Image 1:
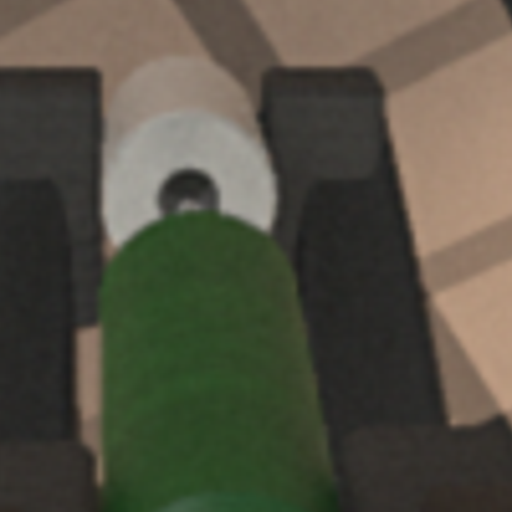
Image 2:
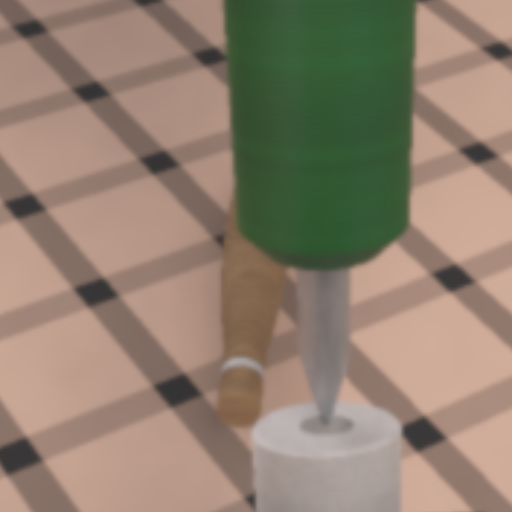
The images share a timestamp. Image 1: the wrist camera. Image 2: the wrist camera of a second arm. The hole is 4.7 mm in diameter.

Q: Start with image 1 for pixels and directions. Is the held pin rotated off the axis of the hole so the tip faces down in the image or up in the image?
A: Up
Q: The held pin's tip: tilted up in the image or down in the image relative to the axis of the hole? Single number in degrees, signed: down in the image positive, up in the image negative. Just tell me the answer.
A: -9
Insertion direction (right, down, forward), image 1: [-0.01, -0.41, 0.91]
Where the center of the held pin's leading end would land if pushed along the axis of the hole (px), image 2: (326, 425)
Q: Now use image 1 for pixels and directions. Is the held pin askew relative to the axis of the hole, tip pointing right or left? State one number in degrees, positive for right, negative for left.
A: -1
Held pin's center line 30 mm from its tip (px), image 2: (320, 37)
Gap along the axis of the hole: 0.2 mm
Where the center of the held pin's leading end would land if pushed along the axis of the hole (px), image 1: (188, 202)
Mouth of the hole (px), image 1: (188, 199)
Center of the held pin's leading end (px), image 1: (188, 202)
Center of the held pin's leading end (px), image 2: (326, 423)
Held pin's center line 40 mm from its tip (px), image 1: (215, 472)
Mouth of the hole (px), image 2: (326, 425)
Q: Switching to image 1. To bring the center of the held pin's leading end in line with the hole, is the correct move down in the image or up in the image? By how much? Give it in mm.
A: Up, 0.2 mm
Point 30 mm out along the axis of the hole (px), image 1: (203, 314)
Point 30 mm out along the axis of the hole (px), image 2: (313, 31)
